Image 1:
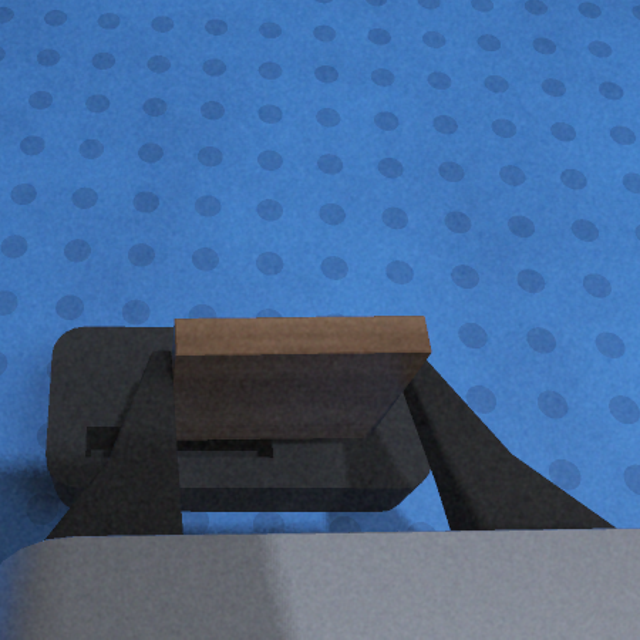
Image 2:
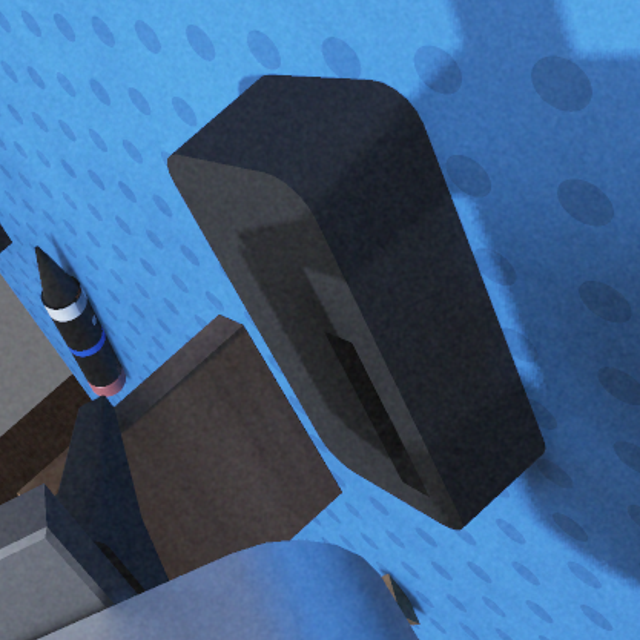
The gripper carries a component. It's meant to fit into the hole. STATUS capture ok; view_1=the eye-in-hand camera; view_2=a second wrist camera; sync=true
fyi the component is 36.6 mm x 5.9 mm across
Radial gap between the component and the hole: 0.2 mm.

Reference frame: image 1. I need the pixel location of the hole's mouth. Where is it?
(179, 442)

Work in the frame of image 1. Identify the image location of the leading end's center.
(267, 423)

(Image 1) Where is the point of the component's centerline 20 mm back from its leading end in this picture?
(283, 383)

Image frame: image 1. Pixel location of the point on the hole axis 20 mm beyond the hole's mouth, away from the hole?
(183, 406)

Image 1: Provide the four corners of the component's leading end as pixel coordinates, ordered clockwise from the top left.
(167, 410), (364, 407), (368, 437), (168, 440)

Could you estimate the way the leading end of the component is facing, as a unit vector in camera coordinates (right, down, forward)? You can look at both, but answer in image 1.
[0.00, 0.50, 0.87]

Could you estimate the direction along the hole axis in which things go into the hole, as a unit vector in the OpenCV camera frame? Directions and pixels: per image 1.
[0.00, 0.50, 0.87]

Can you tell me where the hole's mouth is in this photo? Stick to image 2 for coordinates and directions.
(379, 418)

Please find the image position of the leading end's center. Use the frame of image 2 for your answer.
(284, 407)

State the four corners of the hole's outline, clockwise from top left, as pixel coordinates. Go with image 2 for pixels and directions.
(323, 331), (352, 342), (430, 497), (402, 482)

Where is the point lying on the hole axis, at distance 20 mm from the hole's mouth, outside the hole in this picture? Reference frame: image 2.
(288, 501)

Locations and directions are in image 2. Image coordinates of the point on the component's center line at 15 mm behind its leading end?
(210, 473)

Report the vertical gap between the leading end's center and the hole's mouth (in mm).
12.9

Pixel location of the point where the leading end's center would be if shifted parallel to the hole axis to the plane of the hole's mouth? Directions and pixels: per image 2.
(347, 350)

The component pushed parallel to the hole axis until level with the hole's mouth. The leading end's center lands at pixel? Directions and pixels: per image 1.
(259, 445)

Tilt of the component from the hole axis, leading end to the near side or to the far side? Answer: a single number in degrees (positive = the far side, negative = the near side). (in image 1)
0

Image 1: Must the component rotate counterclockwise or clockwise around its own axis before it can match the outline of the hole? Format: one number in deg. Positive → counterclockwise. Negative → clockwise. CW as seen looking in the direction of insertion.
-1
